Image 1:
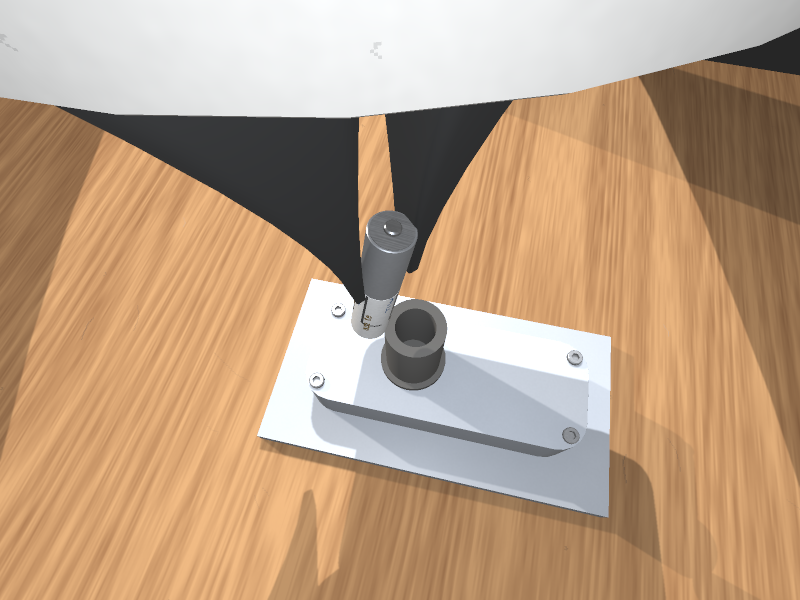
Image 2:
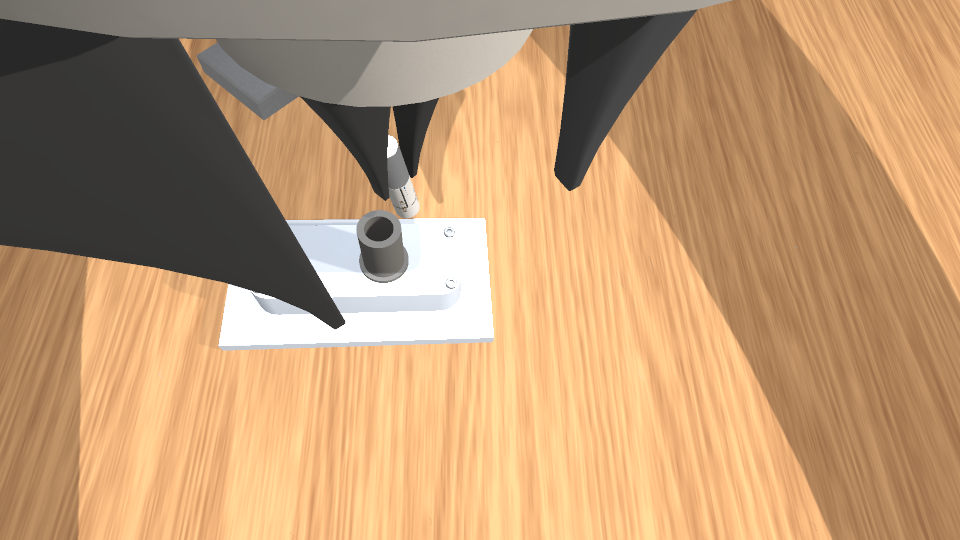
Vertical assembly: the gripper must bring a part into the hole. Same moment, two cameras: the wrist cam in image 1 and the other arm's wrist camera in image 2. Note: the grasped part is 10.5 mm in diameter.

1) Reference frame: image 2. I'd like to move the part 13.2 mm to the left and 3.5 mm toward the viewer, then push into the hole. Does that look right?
No. Swing the part's top 9.2° to the right and 2.7° away from the viewer, pivoting on its tip. Then make that move, and guide it straight in.
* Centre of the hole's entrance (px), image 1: x=415, y=327
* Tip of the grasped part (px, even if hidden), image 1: x=369, y=322
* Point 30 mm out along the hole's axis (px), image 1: x=419, y=279
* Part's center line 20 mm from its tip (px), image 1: x=377, y=288
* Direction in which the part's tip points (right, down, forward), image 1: [-0.16, 0.46, 0.87]
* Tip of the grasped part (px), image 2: x=407, y=207
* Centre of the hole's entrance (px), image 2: x=378, y=228
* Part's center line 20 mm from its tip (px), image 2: x=397, y=182
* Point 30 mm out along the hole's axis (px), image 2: x=372, y=188
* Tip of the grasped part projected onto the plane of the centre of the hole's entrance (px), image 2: x=408, y=218
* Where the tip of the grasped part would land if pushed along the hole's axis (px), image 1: x=371, y=333
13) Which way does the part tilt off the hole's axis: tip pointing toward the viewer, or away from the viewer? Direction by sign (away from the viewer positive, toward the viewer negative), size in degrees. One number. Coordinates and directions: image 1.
-1.3
